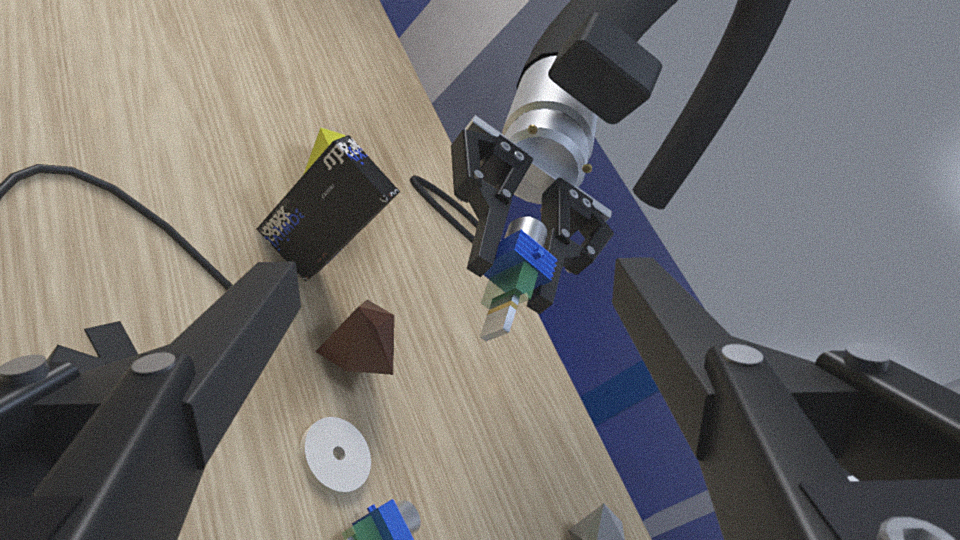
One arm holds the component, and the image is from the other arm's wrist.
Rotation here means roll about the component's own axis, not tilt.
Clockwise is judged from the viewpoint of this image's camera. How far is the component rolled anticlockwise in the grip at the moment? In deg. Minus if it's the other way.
-10

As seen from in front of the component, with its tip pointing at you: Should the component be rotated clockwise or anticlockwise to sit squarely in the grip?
Anticlockwise

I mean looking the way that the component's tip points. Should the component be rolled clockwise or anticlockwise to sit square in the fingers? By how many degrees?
10° clockwise

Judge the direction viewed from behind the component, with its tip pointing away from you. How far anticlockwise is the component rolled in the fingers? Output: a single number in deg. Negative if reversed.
10
